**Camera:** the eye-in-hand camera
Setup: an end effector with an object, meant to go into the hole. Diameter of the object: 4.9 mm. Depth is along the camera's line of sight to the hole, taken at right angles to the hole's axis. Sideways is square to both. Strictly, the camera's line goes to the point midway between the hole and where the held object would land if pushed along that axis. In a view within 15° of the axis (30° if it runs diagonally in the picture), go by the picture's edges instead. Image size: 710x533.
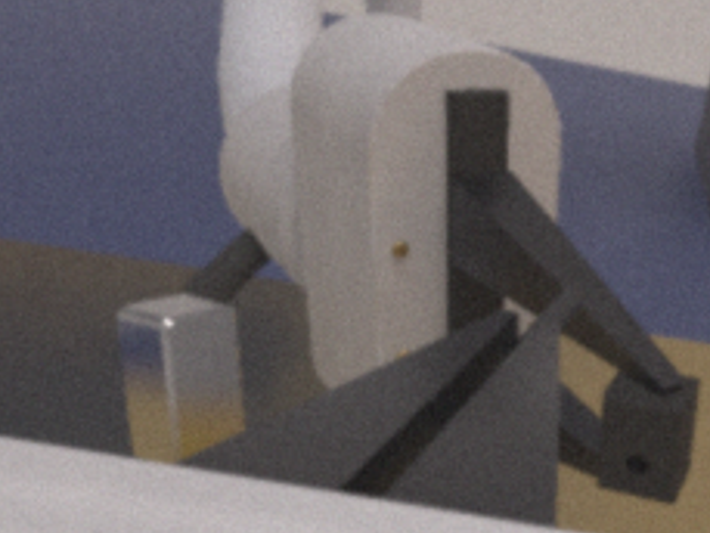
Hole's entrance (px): x=637, y=465
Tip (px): x=573, y=297
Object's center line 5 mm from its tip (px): x=564, y=306
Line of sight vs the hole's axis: 35.8 deg
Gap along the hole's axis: 0.9 mm
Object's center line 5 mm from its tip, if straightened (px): x=564, y=306
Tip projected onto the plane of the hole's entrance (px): x=574, y=296
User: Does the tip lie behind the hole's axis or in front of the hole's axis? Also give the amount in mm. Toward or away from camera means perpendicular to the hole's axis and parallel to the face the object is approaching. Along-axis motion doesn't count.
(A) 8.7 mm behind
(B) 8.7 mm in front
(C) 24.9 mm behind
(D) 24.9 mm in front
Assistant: D
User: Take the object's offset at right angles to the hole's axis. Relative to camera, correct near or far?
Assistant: Far
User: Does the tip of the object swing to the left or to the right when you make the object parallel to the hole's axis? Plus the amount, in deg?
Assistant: Right, 2.0 deg
